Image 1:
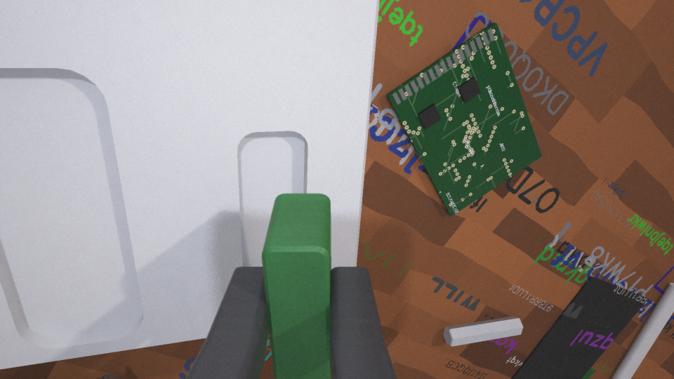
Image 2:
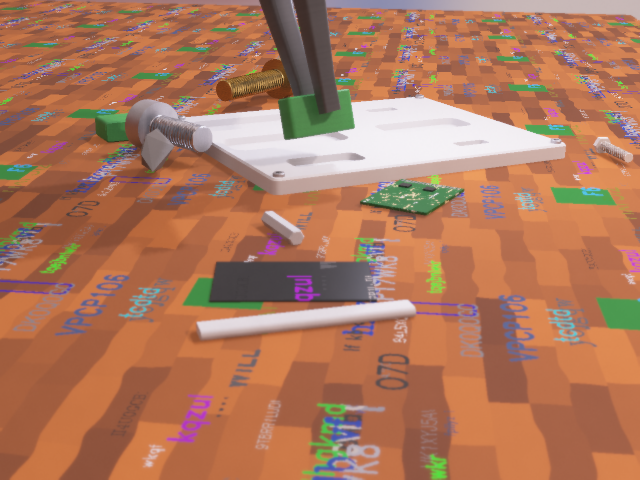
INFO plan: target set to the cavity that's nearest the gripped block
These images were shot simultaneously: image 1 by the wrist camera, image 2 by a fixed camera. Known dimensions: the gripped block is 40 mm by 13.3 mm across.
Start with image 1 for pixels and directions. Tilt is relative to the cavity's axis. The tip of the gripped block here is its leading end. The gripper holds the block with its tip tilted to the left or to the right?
The tip is tilted to the right.
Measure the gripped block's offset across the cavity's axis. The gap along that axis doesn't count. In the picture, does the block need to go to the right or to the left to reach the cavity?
It needs to go to the left.
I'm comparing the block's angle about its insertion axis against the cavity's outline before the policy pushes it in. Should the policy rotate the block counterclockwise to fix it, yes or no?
No.
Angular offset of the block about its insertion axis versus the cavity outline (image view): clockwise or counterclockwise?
counterclockwise
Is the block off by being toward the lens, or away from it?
Away from the lens, 8.1 mm.
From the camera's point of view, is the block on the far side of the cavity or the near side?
The far side
